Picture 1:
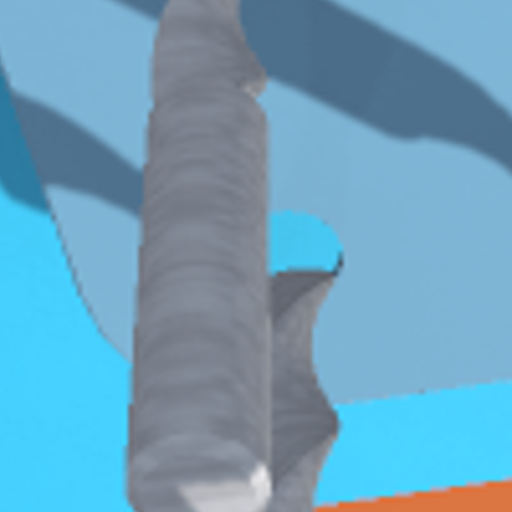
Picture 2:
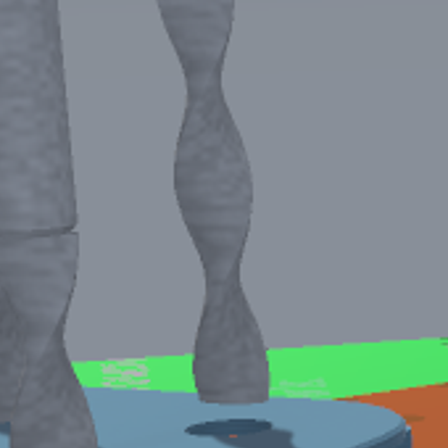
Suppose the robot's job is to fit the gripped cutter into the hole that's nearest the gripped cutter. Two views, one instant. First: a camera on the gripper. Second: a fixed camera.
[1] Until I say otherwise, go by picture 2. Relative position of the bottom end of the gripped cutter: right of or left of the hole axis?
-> Right
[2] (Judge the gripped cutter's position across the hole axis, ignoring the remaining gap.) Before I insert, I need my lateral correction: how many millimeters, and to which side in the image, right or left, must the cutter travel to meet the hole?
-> 1 mm, left
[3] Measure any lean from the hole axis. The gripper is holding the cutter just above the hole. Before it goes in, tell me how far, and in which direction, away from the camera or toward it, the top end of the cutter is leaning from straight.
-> 2 degrees, toward the camera
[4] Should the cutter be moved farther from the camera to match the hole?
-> No
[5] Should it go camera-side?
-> Yes.
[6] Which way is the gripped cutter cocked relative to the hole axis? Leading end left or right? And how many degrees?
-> Right, 1°
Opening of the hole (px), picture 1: [288, 256]
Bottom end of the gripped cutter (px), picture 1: [289, 287]
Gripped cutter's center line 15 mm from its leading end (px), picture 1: [290, 412]
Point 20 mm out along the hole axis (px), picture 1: [291, 431]
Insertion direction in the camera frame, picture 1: [-0.06, -0.77, 0.64]
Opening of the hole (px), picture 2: [228, 427]
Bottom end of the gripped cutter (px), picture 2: [234, 400]
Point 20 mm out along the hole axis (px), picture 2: [213, 219]
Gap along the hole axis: 2 mm
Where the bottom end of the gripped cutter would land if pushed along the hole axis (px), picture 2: [235, 425]
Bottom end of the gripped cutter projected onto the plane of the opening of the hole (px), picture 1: [289, 267]
